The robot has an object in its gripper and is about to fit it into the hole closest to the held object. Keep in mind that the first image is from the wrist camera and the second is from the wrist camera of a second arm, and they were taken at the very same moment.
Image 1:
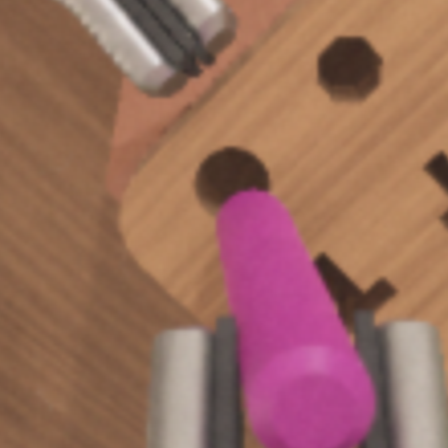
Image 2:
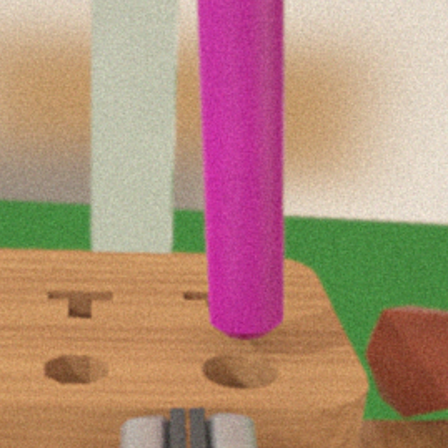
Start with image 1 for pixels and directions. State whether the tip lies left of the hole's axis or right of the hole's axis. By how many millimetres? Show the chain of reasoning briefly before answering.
Tip at (252,225), hole at (232,185)
Gap along the axis ≈ 4.3 mm
Pushed straight in, it lands at (253,218)
Its miss has a component of 20.4 px right
Scale that way ≈ 6.24 px/mm
Offset = 20.4 / 6.24 = 3.3 mm
So: Right, 3.3 mm

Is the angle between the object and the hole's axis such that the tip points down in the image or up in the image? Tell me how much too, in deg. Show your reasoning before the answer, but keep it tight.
Tip at (252,225)
50 mm back along its center line: (279,308)
If it were straight, that would be at (243,329)
The difference has a component of 20.7 px up in the image
At about 7.89 px/mm, that's 20.7 / 7.89 = 2.6 mm
Its back end leans asin(2.6 / 50) = 3° that way, so its tip points down in the image
So: Down, 3°

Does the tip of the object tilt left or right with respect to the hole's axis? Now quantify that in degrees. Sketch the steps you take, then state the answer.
Tip at (252,225)
50 mm back along its center line: (279,308)
If it were straight, that would be at (243,329)
The difference has a component of 36.1 px right
At about 8.33 px/mm, that's 36.1 / 8.33 = 4.3 mm
Its back end leans asin(4.3 / 50) = 5° that way, so its tip points left
So: Left, 5°

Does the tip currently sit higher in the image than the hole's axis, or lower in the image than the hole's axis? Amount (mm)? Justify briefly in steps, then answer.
Tip at (252,225), hole at (232,185)
Gap along the axis ≈ 4.3 mm
Pushed straight in, it lands at (253,218)
Its miss has a component of 33.9 px down in the image
Scale that way ≈ 6.14 px/mm
Offset = 33.9 / 6.14 = 5.5 mm
So: Lower, 5.5 mm
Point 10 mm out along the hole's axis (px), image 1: (229,199)
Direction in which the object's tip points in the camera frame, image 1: [-0.10, -0.32, 0.94]
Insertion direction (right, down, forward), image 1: [-0.02, -0.37, 0.93]
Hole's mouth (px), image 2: (239,371)
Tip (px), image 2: (246,329)
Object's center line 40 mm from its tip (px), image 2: (241,64)
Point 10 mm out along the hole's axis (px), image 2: (245,312)
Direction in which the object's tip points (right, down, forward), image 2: [0.05, 0.85, 0.53]
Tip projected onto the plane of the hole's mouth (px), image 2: (244,353)
